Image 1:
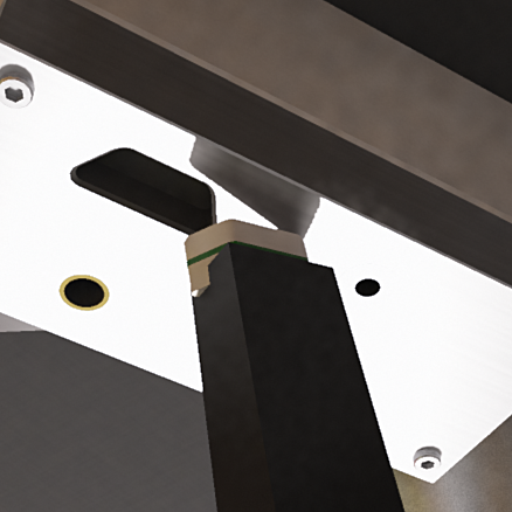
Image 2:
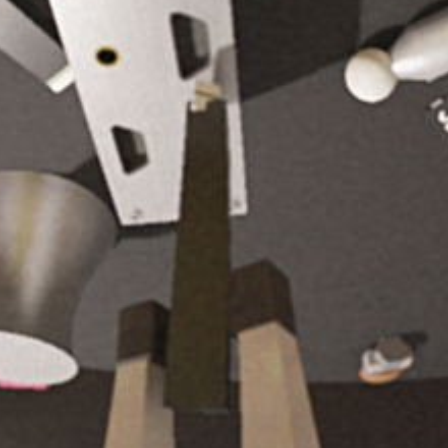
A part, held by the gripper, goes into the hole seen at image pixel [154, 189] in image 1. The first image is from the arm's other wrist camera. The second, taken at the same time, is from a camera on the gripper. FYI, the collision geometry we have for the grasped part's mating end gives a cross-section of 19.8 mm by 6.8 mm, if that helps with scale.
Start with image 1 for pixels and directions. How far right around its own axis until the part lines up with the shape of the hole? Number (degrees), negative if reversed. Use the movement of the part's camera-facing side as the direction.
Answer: 0
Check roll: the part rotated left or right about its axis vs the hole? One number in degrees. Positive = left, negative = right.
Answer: 0
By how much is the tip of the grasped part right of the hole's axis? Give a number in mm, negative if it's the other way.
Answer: +15
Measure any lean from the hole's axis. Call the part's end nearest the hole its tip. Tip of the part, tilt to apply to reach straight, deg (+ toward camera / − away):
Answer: -12°
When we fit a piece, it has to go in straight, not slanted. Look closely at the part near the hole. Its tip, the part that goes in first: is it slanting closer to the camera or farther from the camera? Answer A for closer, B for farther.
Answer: A
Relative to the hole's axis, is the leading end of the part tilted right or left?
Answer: left
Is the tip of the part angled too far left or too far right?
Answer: Too far left
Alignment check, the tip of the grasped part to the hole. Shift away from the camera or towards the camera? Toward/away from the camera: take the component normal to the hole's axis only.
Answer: towards
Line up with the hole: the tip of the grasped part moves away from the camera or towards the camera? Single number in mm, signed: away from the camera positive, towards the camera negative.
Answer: -4
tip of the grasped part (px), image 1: (254, 240)
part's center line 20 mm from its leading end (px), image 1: (279, 362)
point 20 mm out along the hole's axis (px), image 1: (141, 287)
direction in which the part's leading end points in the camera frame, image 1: [-0.17, -0.79, 0.60]
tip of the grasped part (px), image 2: (209, 98)
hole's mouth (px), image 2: (192, 46)
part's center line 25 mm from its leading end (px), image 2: (207, 180)
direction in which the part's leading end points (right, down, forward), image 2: [0.06, -0.83, 0.56]
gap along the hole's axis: 5 mm
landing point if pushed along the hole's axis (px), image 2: (208, 87)
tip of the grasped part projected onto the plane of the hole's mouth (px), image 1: (254, 217)
